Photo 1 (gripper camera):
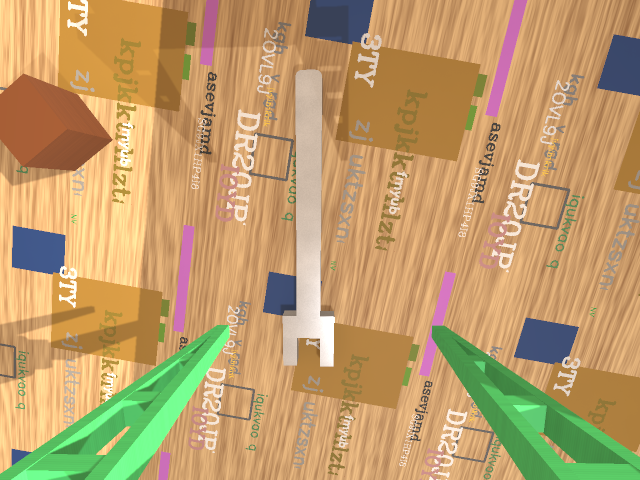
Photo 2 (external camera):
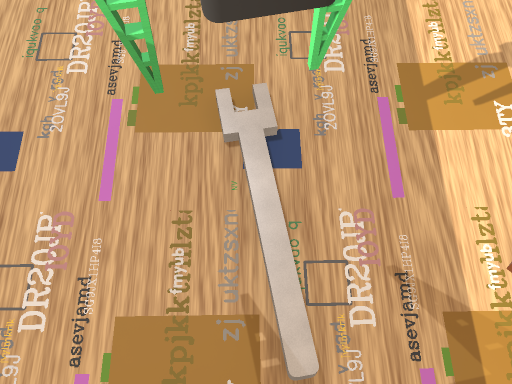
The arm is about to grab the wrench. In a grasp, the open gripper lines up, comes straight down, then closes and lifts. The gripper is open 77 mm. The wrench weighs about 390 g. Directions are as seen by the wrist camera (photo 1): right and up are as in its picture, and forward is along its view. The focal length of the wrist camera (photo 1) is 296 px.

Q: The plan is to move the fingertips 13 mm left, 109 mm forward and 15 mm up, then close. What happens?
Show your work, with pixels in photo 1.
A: Open fingertips: [256, 266] and [359, 265]
Their height above the table: 13 mm
Way in: clear.
Between the pads: nothing. They close 2 mm short of it.
Answer: The fingers miss it, and close on air.

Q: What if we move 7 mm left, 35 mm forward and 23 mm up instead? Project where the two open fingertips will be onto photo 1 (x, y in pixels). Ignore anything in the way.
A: [237, 264] and [391, 263]
